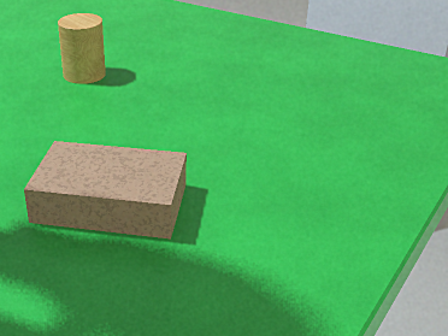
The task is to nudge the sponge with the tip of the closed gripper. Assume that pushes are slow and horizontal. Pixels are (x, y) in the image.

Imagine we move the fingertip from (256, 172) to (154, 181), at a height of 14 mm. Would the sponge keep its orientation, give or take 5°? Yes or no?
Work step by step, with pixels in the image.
In the image, it goes mostly left.
The center of mass is at (109, 187).
The push's line passes through the center of mass.
Pushing left, through the center of mass, slides it with almost no turn.
Answer: Yes
